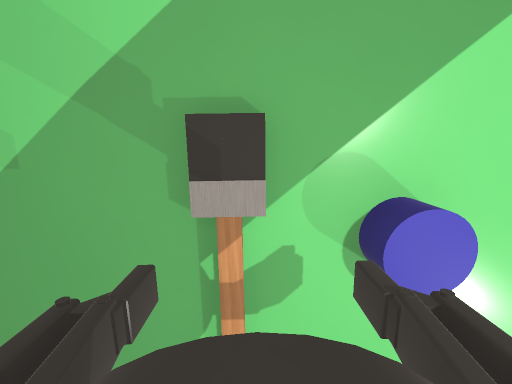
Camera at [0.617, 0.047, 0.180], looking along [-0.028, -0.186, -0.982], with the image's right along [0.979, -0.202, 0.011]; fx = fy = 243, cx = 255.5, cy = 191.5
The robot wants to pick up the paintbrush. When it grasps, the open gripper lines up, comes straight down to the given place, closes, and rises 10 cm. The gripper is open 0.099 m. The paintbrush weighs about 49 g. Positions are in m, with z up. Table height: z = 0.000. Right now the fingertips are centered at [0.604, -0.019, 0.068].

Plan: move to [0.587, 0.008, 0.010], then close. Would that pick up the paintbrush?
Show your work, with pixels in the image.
Open fingertips: [155, 208] and [292, 206]
Their height above the table: 0.010 m
Way in: clear.
The fingers overlap it by 0.003 m from their tips.
Width at the pads: 0.053 m
Once gripped, the pads press on it head-on.
Weight: about 49 g
Center of mass: [229, 215], 0.006 m horizontally from the middle of where it's gripped
The pads can hold that.
Answer: Yes.
